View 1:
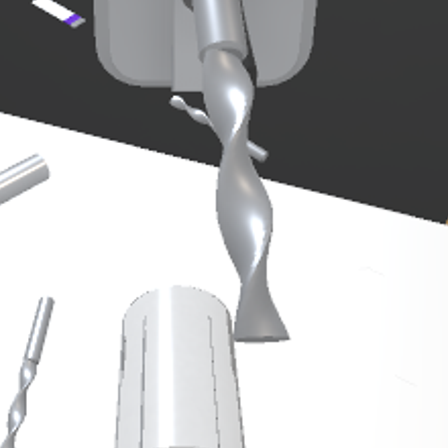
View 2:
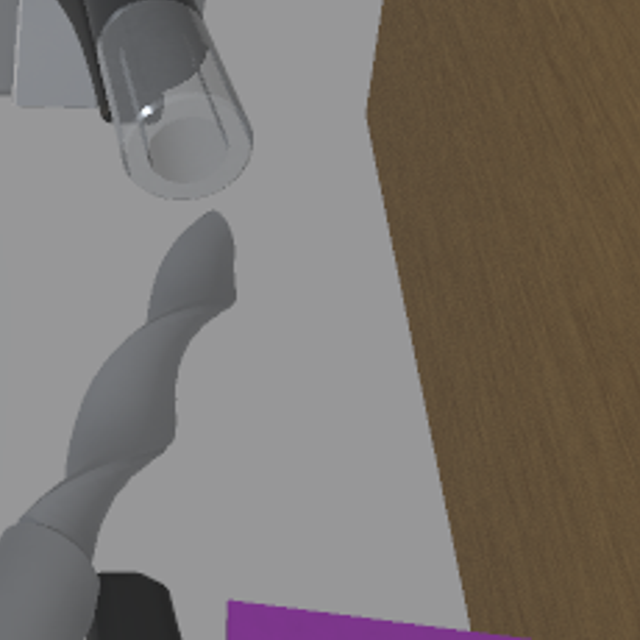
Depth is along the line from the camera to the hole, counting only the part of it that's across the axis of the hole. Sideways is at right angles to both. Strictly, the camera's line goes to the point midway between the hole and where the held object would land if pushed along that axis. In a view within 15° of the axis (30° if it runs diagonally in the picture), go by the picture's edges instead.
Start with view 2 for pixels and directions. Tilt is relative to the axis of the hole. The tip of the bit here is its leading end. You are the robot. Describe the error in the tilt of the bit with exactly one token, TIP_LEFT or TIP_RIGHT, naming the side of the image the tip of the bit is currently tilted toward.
TIP_RIGHT
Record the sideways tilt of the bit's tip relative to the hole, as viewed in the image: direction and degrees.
Right, 25°
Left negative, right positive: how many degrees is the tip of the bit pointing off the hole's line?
25°
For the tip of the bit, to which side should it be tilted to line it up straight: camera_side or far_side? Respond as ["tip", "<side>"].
["tip", "camera_side"]
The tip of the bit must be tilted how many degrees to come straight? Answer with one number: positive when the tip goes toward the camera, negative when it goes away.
+16°
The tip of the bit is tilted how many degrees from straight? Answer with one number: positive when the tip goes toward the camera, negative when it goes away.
-16°
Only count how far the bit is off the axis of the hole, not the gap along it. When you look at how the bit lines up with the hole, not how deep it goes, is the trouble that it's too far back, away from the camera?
Yes
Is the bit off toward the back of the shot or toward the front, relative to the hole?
Toward the back
